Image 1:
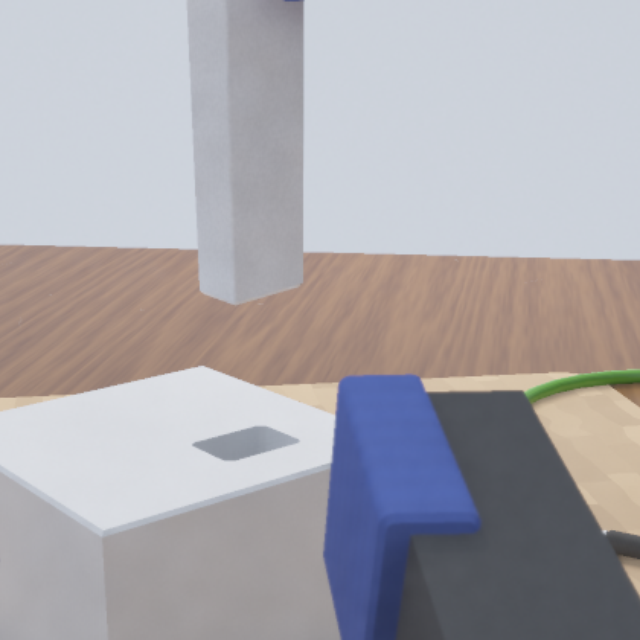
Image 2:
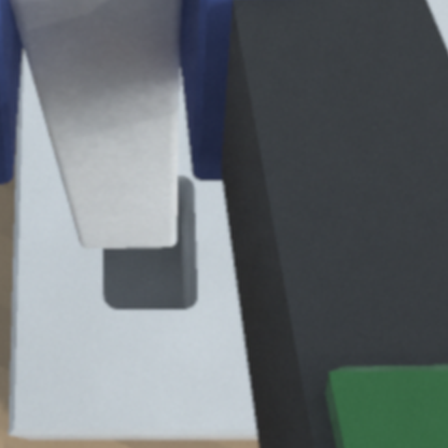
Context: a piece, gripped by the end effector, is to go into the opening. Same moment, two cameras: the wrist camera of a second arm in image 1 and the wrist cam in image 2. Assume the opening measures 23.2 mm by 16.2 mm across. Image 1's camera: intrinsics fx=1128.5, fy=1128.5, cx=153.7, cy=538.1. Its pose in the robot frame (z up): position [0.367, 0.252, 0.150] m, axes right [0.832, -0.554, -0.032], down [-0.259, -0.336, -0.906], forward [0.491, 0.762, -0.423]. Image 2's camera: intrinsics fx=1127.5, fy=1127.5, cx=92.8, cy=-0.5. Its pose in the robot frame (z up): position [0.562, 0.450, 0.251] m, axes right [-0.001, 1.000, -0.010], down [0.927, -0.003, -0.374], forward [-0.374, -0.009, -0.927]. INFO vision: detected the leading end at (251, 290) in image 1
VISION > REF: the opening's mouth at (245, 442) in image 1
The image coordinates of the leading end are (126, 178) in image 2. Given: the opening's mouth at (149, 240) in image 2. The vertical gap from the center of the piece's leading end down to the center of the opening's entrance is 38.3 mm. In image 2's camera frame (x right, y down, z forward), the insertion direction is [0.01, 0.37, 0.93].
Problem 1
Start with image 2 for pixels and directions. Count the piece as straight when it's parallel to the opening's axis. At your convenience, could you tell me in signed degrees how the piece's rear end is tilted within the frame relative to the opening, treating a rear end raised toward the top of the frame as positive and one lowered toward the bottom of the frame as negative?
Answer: +4.1°

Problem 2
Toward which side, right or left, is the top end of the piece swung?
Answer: left

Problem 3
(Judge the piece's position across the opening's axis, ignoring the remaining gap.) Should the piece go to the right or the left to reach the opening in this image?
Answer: The right

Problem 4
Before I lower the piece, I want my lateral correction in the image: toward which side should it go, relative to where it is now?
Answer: The right.

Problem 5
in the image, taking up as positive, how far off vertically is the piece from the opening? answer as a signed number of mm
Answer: +2 mm
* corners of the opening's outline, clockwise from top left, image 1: (188, 444), (262, 424), (304, 441), (228, 462)
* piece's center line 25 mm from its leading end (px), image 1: (249, 177)
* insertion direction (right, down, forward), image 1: [0.03, 0.91, 0.42]
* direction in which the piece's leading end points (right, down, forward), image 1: [0.06, 0.87, 0.50]
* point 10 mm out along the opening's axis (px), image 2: (151, 230)
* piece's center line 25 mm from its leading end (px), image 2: (119, 118)
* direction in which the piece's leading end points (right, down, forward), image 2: [0.06, 0.44, 0.90]
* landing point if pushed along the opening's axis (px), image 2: (122, 228)
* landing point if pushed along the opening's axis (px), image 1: (251, 449)
